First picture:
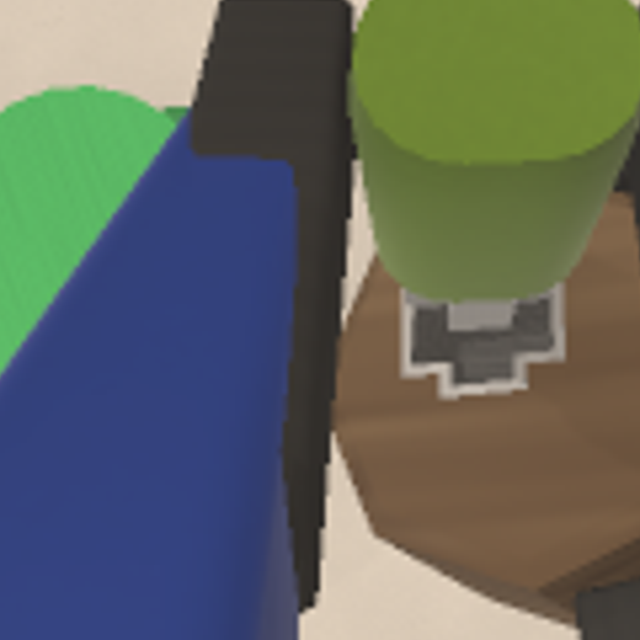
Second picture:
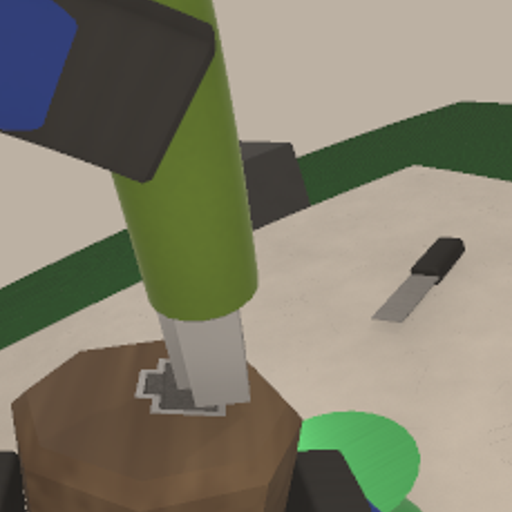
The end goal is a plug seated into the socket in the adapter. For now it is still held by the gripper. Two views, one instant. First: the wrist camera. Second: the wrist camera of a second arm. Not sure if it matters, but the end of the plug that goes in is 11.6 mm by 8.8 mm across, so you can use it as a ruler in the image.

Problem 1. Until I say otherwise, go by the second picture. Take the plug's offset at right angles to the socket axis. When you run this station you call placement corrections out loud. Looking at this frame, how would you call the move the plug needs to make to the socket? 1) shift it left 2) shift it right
1

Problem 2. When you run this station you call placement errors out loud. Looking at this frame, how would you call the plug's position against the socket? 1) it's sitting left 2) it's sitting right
2

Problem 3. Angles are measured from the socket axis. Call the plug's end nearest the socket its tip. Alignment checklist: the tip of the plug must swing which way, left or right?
left

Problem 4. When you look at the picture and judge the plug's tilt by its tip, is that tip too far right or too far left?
The tip is too far right.

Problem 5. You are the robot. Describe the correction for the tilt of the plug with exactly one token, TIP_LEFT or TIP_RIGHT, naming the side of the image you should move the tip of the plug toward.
TIP_LEFT

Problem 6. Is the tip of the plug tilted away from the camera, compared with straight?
Yes

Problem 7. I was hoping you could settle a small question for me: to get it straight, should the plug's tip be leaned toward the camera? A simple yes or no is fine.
Yes
